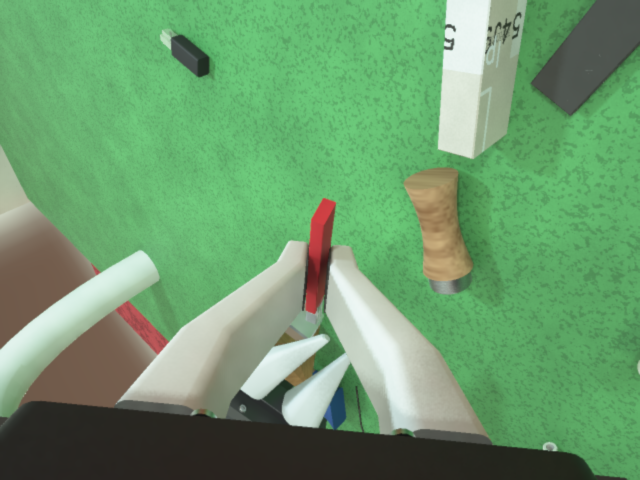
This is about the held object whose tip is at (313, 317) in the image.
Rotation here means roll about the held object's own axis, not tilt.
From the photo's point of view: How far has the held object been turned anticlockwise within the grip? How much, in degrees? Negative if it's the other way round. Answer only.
-19
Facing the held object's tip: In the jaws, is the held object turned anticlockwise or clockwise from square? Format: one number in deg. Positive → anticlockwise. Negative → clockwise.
19
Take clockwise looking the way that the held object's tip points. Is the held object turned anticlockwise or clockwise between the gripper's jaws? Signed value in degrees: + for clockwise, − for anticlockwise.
19
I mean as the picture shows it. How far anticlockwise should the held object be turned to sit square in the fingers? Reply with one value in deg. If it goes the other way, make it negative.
19
